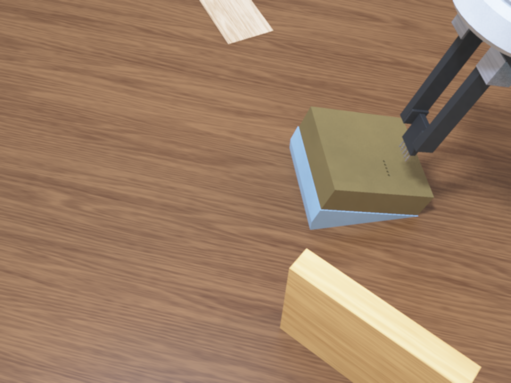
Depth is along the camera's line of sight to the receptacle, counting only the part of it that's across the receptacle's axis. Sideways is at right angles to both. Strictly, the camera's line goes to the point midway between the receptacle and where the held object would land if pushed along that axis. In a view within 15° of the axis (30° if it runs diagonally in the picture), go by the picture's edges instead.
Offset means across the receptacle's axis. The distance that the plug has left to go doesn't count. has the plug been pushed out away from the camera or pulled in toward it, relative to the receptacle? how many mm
pulled in toward the camera, 5.7 mm
